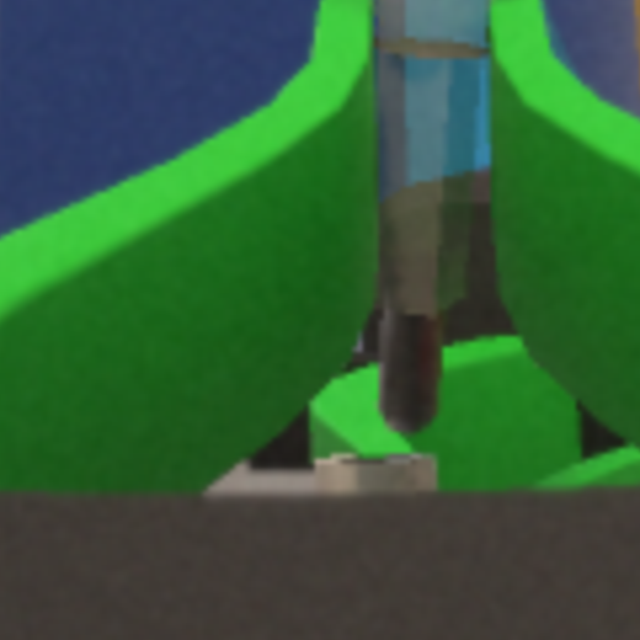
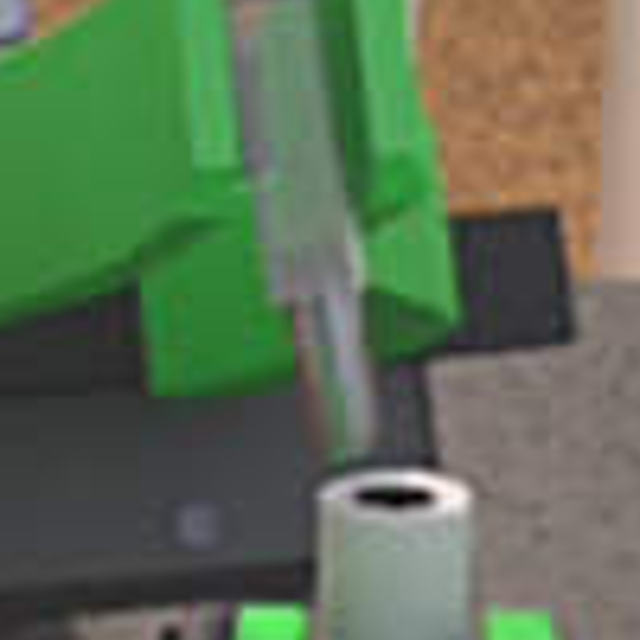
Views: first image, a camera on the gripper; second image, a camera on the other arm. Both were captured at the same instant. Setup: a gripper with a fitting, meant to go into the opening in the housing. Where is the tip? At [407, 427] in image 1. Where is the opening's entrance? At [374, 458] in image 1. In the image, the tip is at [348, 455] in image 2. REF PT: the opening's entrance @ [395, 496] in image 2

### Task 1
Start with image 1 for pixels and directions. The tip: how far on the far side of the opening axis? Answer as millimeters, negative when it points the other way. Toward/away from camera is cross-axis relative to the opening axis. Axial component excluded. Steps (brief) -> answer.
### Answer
Image 1: tip at [407, 427], opening at [374, 458]
Image 2: tip at [348, 455], opening at [395, 496]
Let g be the gap along the axis, d the offset away from image 1's camera, and s the offset to the right in image 1
s ≈ 2.4 mm
In image 1 it looks 2.2 mm out along the axis: 1.0 g + 0.06 d = 2.2
In image 2 it looks 2.4 mm out along the axis: 0.95 g - 0.3 d - 0.11 s = 2.4
Solving: g = 2.3 mm, d = -1.6 mm
Answer: -1.6
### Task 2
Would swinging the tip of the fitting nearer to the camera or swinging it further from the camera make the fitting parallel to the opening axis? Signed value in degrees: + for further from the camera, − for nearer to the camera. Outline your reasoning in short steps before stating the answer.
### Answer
If it were straight, the fitting would be seen about 87° from end-on
It's seen about 71° from end-on
Its back end leans 87 - 71 = 16° nearer to the camera, so its tip points further from the camera
Answer: -16
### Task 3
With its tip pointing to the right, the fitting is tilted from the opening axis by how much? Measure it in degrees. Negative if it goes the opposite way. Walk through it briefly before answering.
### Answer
Tip at [407, 427]
30 mm back along its center line: [433, 22]
If it were straight, that would be at [391, 19]
The difference has a component of 40.5 px to the right
At about 14.0 px/mm, that's 40.5 / 14.0 = 2.9 mm
Its back end leans asin(2.9 / 30) = 6° that way, so its tip points to the left
Answer: -6
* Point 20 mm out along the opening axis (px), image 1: [364, 188]
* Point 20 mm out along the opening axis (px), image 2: [396, 168]
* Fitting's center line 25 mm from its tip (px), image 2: [274, 43]
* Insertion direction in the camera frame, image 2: [-0.01, 0.99, 0.10]
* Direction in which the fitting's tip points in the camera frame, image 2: [0.18, 0.98, -0.13]
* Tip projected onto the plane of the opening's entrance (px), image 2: [348, 492]
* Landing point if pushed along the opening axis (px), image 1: [408, 458]
